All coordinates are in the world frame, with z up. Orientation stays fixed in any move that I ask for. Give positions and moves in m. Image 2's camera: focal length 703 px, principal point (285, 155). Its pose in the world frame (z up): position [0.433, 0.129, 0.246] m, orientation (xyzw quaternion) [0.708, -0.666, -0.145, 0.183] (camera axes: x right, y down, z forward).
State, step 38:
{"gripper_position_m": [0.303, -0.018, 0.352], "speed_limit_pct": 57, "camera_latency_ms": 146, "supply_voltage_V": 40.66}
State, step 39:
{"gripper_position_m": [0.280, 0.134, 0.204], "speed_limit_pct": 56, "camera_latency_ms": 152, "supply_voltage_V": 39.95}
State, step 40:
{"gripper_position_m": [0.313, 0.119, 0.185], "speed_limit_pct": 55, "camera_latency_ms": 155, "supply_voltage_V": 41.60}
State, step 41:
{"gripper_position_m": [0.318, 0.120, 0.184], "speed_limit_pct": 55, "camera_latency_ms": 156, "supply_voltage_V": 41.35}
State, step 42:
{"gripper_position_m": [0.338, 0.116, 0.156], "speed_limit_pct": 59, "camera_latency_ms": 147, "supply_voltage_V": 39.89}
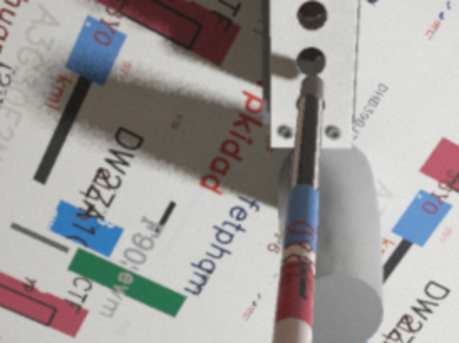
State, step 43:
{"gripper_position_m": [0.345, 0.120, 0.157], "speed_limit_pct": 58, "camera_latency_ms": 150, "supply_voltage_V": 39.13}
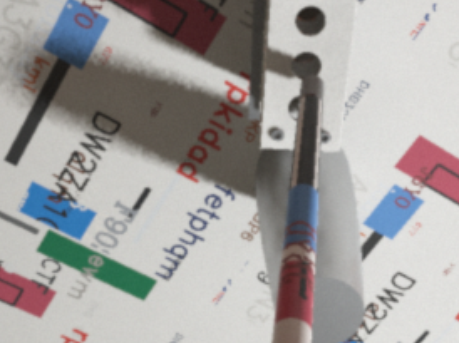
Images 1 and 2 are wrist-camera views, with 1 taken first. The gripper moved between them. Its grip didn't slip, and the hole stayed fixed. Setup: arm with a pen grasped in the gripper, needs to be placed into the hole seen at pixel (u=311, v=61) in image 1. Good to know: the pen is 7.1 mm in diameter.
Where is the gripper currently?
[0.345, 0.120, 0.157]

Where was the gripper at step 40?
[0.313, 0.119, 0.185]
